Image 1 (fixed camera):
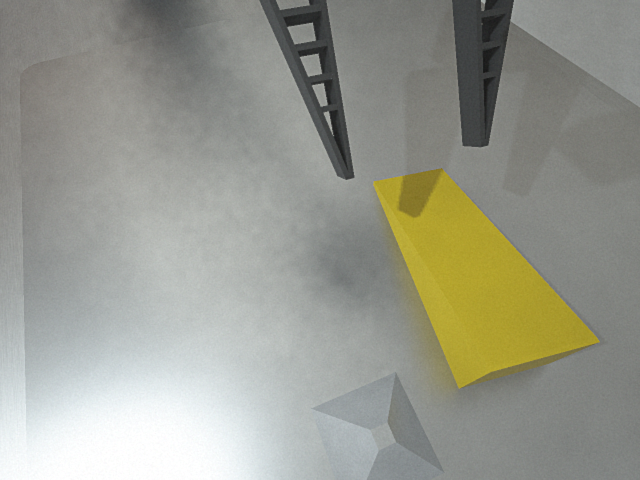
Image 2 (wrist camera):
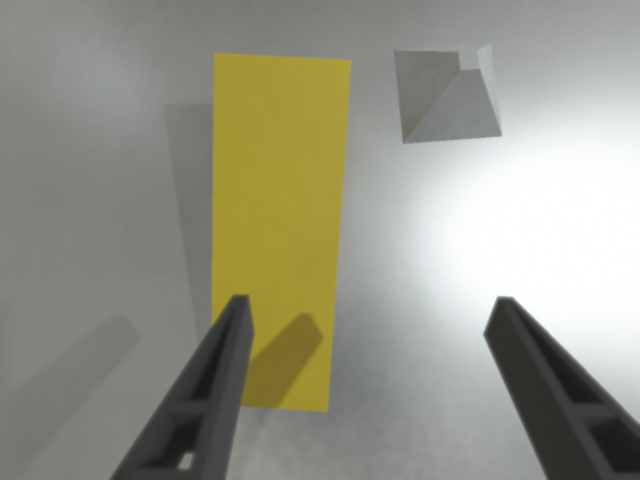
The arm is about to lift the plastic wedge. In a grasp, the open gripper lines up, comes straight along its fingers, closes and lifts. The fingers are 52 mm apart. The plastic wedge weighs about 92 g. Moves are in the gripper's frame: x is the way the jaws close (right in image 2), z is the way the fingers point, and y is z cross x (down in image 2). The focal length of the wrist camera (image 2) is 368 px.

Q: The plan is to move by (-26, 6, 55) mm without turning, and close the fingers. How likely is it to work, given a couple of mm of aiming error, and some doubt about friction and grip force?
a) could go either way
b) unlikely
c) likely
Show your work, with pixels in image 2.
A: Open fingertips: (205, 212) and (353, 212)
Their height above the table: 19 mm
Way in: clear.
The fingers overlap it by 7 mm from their tips.
Width at the pads: 44 mm
Once gripped, the pads press on it head-on.
Weight: about 92 g
Center of mass: (281, 202)
The pads can hold that.
Answer: c
